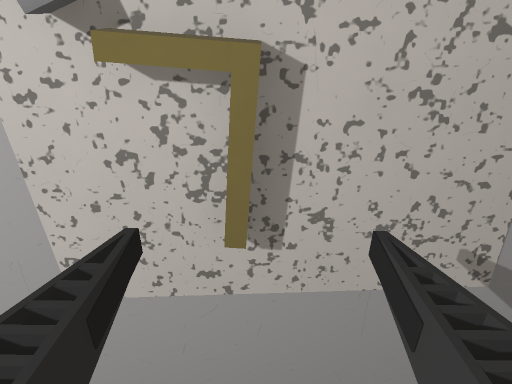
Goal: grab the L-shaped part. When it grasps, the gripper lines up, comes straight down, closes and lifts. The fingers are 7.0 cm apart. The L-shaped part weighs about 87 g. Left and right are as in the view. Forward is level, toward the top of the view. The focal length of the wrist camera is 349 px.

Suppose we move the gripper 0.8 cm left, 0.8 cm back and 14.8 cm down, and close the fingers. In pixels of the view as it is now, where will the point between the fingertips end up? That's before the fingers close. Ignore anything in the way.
(245, 124)

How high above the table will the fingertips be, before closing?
0.7 cm

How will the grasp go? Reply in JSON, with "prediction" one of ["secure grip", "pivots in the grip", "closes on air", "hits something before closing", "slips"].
{"prediction": "secure grip"}

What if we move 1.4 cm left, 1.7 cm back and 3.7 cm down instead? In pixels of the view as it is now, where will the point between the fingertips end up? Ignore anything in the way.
(222, 221)

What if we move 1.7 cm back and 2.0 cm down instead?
(256, 246)

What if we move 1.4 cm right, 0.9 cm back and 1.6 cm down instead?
(294, 235)

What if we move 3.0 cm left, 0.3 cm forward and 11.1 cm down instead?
(205, 125)
